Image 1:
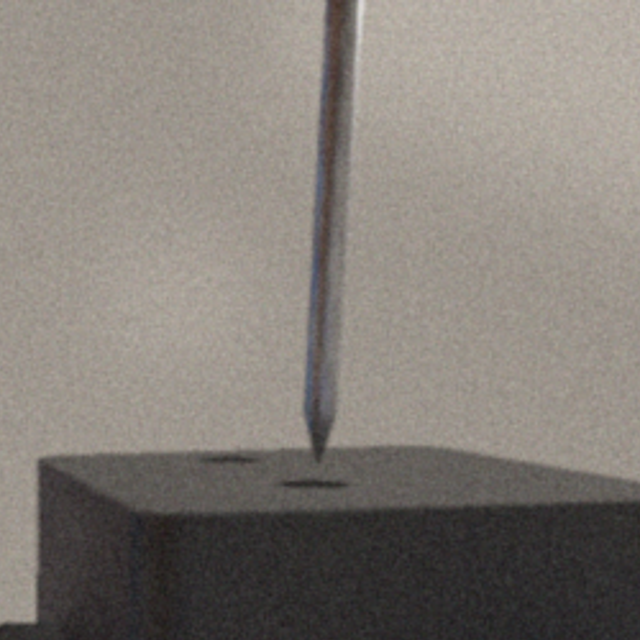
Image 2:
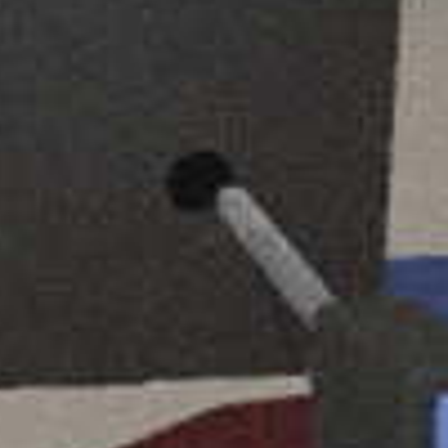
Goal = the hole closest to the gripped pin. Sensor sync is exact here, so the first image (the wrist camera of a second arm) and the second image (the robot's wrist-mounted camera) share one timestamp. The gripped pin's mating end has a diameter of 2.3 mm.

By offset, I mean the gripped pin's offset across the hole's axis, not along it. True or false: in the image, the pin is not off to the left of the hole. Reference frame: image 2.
True
